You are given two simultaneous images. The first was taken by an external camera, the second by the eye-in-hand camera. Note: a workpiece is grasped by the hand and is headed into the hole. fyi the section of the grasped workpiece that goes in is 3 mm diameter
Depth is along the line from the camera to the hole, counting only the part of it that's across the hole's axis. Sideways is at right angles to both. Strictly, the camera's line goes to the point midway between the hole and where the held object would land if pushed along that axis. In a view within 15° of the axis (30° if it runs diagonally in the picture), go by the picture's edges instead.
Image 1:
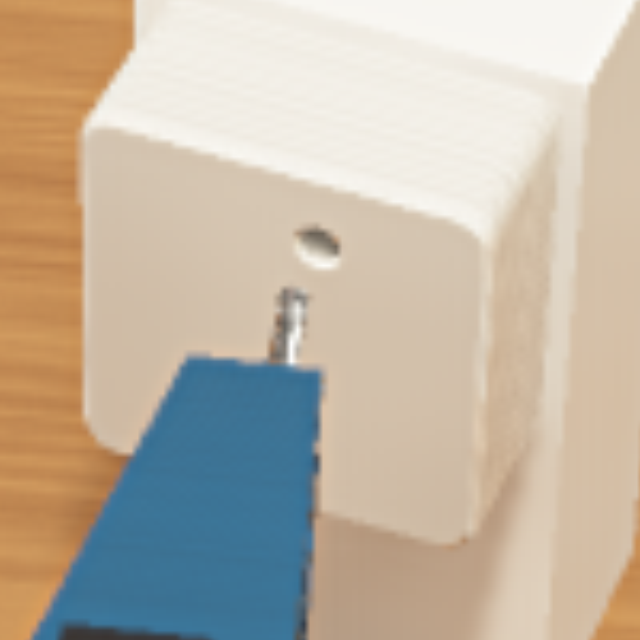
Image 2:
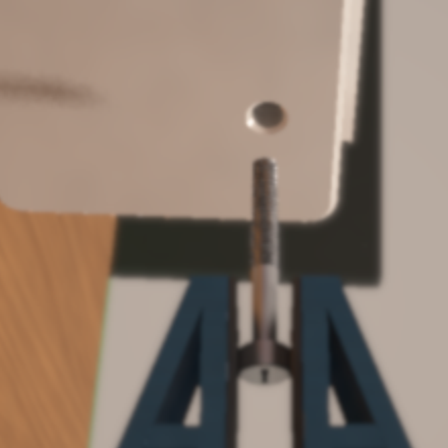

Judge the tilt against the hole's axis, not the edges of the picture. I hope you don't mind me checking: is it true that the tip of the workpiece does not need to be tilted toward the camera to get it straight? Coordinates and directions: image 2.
Yes
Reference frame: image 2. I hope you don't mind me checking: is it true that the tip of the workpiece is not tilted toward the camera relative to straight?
No
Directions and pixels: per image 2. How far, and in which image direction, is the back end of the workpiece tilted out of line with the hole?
3° to the right
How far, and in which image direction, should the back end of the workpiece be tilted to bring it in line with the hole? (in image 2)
3° to the left
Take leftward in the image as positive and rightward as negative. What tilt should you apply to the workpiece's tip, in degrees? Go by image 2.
-3°
